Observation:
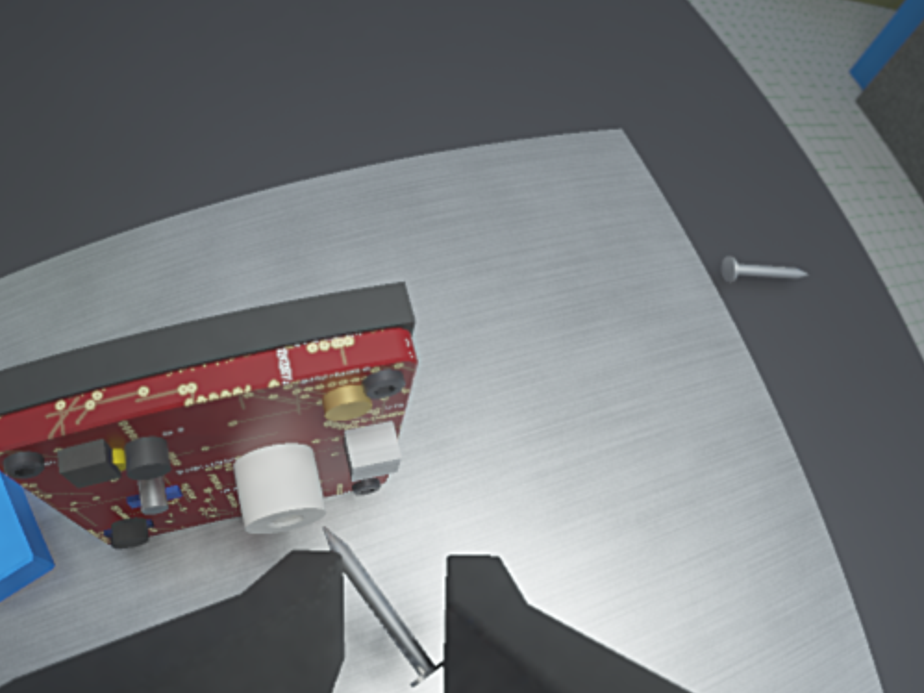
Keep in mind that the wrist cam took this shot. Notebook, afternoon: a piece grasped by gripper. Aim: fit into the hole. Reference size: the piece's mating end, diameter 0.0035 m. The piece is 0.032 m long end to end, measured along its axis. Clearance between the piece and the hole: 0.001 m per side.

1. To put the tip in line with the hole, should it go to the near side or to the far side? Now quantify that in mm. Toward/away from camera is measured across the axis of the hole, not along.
2.0 mm to the far side
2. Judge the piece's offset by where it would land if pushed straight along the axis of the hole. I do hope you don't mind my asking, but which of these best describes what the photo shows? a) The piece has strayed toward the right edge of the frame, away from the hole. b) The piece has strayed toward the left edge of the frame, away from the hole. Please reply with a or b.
a
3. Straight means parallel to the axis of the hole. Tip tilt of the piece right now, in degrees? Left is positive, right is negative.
+22°
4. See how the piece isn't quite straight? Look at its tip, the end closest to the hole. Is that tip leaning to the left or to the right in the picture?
Left
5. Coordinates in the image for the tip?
x=323, y=526
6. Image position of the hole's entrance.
x=285, y=521
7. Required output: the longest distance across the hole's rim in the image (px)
31
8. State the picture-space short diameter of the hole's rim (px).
7
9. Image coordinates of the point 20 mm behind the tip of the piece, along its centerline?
x=389, y=619
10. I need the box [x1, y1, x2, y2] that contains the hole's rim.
[270, 516, 301, 526]
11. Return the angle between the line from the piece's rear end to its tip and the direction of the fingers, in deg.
73
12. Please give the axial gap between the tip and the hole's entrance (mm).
2.9
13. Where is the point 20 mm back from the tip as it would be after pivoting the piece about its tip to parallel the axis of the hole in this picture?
x=349, y=638
